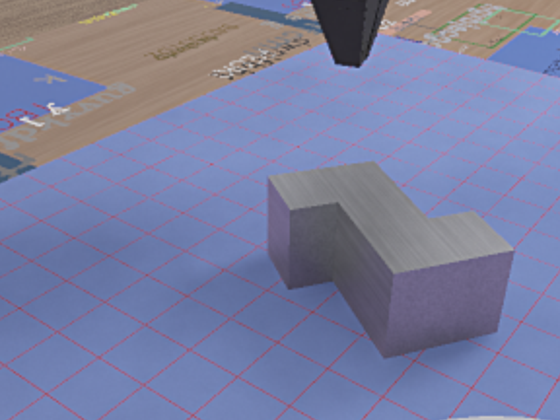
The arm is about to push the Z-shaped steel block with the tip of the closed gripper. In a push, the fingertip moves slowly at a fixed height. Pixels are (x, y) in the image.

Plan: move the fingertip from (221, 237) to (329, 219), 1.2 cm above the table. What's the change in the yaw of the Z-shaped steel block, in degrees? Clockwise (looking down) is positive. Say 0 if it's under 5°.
33
